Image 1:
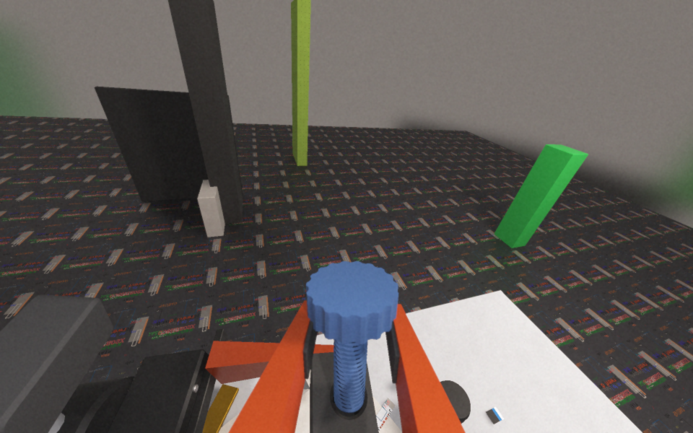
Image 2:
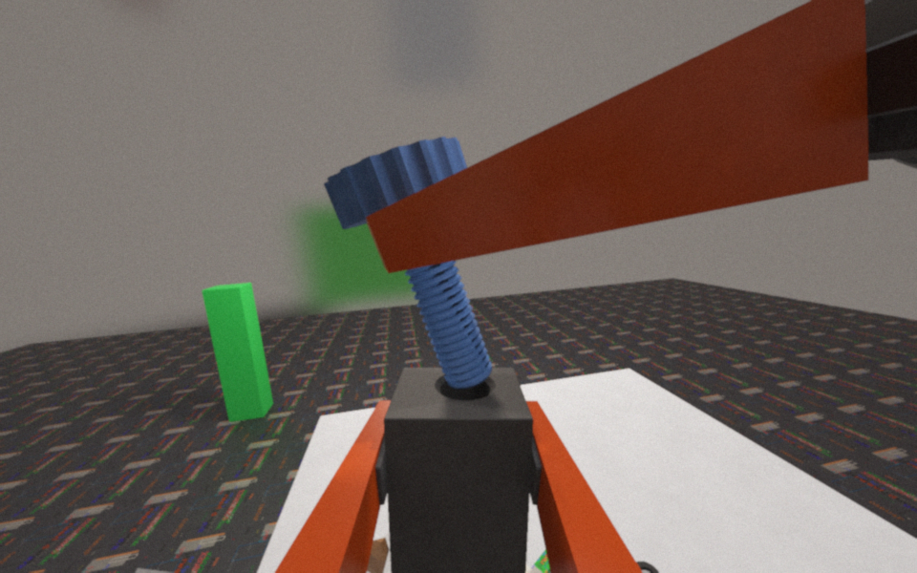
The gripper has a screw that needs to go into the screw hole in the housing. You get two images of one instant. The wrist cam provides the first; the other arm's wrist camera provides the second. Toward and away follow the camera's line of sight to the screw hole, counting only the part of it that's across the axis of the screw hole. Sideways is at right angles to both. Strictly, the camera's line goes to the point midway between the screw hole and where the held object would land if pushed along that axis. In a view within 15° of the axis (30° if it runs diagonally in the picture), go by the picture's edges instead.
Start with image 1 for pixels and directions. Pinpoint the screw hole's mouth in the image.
(348, 395)
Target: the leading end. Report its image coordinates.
(349, 397)
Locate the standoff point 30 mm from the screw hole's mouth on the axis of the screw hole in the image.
(355, 378)
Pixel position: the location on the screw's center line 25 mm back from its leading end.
(349, 368)
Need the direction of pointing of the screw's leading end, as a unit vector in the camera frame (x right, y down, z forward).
[-0.01, 0.94, 0.34]
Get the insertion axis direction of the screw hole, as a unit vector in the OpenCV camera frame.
[-0.11, 0.79, 0.61]
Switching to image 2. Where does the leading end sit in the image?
(469, 375)
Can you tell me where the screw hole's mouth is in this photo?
(465, 384)
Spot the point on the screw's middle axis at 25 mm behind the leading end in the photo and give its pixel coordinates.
(449, 320)
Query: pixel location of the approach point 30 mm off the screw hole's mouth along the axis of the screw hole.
(465, 314)
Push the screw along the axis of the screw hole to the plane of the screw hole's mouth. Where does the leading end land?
(469, 385)
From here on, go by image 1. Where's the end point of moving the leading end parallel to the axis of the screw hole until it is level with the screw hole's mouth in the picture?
(348, 399)
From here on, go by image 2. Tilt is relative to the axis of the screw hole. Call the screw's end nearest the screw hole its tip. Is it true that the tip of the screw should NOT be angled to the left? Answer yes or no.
no
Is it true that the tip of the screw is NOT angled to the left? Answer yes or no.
yes
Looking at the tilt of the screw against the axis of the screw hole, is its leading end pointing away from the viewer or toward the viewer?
Away
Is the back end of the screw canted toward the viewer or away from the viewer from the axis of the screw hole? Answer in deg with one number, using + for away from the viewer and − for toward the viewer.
-4
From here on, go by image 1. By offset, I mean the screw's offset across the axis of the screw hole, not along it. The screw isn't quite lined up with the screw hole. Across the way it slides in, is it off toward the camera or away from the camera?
toward
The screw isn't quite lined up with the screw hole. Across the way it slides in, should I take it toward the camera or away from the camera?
away
